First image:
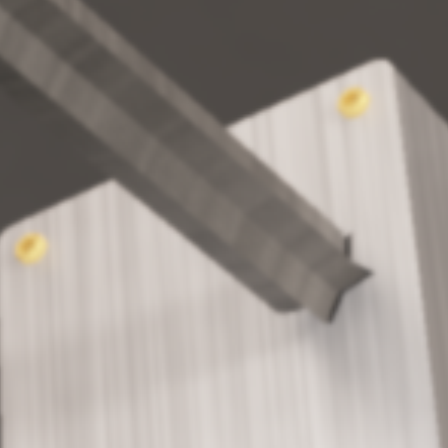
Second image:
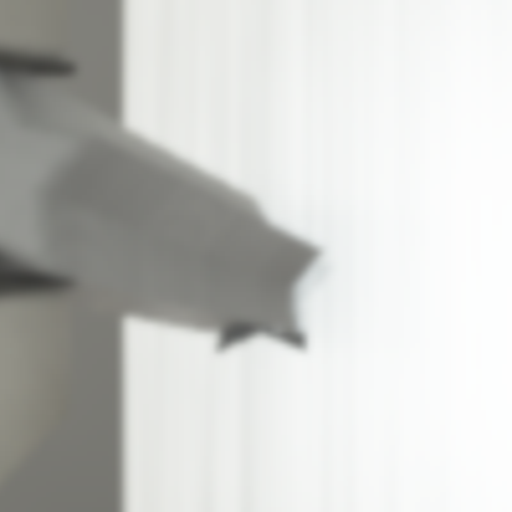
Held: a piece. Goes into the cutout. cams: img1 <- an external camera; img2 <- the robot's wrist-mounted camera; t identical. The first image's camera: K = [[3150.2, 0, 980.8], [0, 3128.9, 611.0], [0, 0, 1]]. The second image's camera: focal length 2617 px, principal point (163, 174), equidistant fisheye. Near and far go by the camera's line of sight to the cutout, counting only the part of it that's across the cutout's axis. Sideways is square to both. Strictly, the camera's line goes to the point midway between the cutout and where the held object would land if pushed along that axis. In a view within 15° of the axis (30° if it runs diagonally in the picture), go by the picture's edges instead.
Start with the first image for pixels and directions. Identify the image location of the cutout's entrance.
(326, 279)

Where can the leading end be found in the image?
(322, 281)

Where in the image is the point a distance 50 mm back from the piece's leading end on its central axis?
(50, 52)

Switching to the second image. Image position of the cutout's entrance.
(261, 290)

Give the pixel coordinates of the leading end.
(255, 273)

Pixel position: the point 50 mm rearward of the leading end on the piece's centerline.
(130, 227)

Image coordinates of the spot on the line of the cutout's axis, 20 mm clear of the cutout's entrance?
(216, 289)

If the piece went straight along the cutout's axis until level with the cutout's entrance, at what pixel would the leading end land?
(258, 273)

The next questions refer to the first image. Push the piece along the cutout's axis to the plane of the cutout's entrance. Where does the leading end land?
(329, 288)

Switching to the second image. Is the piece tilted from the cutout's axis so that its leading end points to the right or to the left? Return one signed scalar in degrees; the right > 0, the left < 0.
-1

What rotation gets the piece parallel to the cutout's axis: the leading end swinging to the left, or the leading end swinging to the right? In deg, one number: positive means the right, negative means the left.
1

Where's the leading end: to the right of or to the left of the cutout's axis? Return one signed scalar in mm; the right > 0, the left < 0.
-0.3

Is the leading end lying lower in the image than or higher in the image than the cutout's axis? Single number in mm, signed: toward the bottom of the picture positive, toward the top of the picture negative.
-1.4

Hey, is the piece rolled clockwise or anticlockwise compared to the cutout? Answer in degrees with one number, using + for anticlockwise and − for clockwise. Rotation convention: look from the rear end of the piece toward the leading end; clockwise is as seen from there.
-1

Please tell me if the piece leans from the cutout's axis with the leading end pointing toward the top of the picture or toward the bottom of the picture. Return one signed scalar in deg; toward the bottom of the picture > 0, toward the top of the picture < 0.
3

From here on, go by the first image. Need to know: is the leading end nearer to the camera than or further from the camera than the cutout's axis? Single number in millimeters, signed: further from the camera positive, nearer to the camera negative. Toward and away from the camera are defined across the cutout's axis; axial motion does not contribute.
-1.4

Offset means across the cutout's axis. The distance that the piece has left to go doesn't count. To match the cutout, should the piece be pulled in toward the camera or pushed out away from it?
Pushed out
